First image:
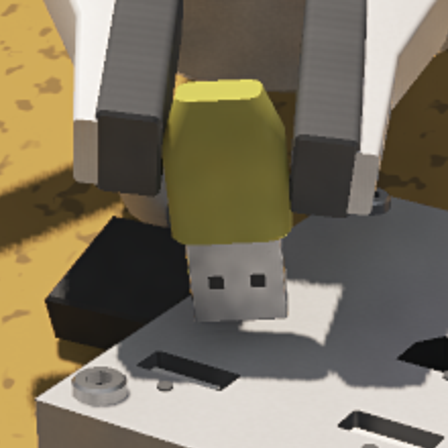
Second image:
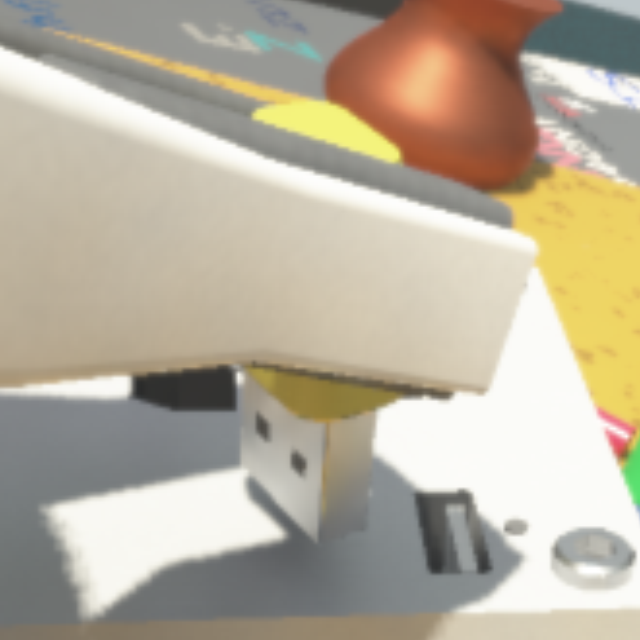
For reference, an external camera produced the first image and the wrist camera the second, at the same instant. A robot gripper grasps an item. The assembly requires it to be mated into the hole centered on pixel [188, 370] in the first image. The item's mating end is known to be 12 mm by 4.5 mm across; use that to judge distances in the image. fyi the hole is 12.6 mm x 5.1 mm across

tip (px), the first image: (242, 313)
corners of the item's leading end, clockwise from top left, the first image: (196, 308), (288, 303), (288, 319), (194, 324)
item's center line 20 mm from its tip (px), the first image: (226, 169)
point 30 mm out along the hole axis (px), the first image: (186, 144)
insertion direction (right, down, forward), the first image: [-0.08, 0.85, 0.52]
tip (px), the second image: (302, 497)
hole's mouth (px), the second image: (451, 530)
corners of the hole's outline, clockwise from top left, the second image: (412, 490), (472, 489), (493, 573), (429, 574)
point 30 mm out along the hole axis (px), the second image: (474, 172)
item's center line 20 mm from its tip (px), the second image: (317, 270)
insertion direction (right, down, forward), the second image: [-0.09, 0.83, 0.56]
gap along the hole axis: 3.1 mm
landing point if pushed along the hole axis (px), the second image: (302, 529)
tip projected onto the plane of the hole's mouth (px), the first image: (241, 335)
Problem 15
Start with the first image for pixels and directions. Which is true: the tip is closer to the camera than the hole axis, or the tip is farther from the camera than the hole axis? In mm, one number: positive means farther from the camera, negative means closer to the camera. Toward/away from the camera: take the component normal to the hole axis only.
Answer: 9.9
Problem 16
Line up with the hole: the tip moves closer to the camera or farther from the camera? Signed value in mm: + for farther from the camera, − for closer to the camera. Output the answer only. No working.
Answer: -9.9
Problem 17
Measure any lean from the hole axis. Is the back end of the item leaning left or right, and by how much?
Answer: Left, 5.6°
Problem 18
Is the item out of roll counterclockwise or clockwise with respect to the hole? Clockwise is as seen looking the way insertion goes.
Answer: counterclockwise
